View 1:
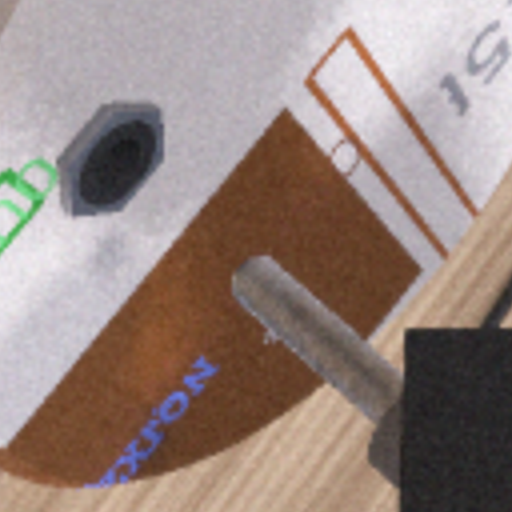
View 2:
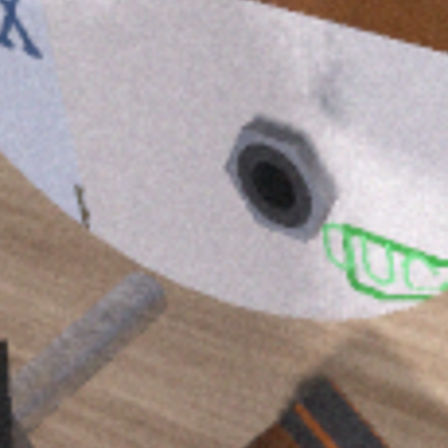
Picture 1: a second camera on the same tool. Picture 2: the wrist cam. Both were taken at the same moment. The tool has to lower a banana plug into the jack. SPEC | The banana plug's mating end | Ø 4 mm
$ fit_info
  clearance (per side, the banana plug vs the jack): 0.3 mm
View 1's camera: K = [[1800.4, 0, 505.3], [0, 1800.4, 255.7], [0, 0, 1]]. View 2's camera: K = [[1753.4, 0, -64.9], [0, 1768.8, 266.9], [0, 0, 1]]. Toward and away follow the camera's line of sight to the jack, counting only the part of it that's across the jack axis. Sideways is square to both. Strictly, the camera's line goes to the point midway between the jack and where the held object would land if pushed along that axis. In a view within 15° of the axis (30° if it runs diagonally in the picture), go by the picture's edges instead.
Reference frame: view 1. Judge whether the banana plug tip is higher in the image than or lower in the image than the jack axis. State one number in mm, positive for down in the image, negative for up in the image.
0.7
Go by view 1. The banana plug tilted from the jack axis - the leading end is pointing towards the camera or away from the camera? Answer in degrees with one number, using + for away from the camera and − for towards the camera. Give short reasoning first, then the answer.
Leading end at [246, 273]
10 mm back along its center line: [336, 352]
If it were straight, that would be at [342, 347]
The difference has a component of 1.9 px towards the camera
At about 5.8 px/mm, that's 1.9 / 5.8 = 0.3 mm
Its tail end leans asin(0.3 / 10) = 2° that way, so its leading end points away from the camera
Final answer: 2
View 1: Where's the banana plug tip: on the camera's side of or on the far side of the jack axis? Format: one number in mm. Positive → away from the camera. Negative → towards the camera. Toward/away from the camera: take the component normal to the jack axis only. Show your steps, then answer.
View 1: leading end at [246, 273], jack at [117, 163]
View 2: leading end at [151, 289], jack at [274, 185]
Let g be the gap along the axis, d the offset away from view 1's camera, and s the offset downward in view 1
s ≈ 0.7 mm
In view 1 it looks 12.4 mm out along the axis: 0.83 g + 0.56 d = 12.4
In view 2 it looks 12.2 mm out along the axis: 0.81 g - 0.38 d - 0.44 s = 12.2
Solving: g = 15.2 mm, d = -0.4 mm
Final answer: -0.4
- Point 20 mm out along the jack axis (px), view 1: [299, 302]
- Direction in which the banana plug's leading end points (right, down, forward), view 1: [-0.71, -0.57, 0.42]
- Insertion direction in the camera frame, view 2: [0.74, -0.51, 0.43]
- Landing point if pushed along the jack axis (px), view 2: [280, 191]
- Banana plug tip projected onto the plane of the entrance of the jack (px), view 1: [110, 168]
